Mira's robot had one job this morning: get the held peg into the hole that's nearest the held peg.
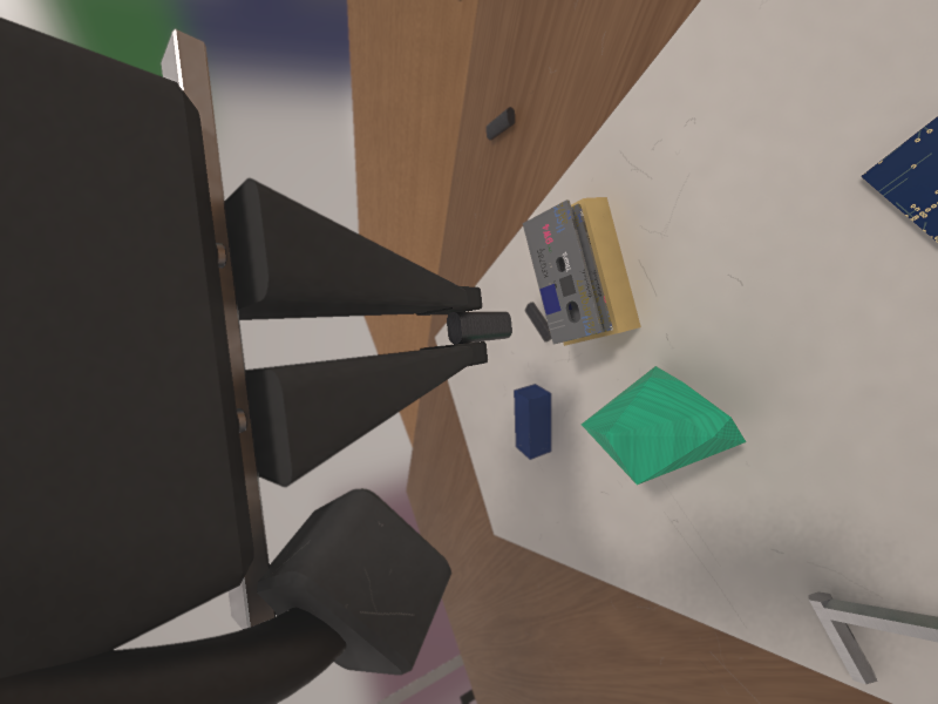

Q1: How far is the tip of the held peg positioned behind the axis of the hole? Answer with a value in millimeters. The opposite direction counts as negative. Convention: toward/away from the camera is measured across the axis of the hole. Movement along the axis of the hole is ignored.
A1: 3.4
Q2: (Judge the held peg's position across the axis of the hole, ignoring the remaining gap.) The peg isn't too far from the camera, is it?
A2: Yes, it is.
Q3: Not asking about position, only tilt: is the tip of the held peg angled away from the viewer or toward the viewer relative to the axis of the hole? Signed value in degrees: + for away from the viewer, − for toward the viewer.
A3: 1
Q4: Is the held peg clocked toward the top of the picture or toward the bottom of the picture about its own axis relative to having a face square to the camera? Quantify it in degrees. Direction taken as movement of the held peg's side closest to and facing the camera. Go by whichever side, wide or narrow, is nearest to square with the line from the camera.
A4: 3° up
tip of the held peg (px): [505, 325]
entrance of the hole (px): [573, 312]
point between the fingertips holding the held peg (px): [465, 327]
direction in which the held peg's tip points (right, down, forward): [0.65, -0.09, 0.76]
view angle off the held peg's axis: 35°
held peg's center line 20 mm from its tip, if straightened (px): [477, 328]
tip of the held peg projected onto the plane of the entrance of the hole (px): [568, 316]
